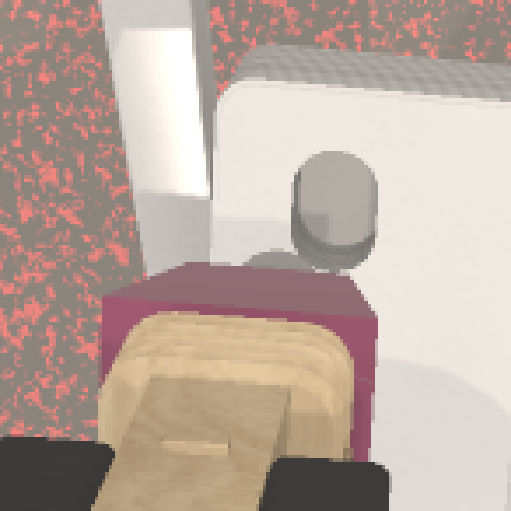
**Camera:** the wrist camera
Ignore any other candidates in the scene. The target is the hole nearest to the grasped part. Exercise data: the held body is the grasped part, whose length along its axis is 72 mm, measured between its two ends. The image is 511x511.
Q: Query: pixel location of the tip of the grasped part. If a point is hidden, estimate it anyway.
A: (277, 313)

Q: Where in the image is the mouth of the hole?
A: (334, 211)

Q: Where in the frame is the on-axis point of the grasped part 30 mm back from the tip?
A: (234, 447)

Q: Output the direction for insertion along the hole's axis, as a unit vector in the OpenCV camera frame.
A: [-0.06, -0.36, 0.93]

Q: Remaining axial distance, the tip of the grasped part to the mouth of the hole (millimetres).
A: 21 mm

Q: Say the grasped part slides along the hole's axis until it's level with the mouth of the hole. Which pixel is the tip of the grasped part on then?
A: (300, 242)

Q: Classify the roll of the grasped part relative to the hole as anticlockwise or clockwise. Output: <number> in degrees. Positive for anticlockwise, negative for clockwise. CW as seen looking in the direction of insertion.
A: 0

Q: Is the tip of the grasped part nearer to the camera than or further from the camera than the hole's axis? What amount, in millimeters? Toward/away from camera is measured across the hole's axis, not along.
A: Further, 4 mm

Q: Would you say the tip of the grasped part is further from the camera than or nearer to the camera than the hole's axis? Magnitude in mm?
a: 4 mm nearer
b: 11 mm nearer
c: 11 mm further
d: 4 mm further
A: d
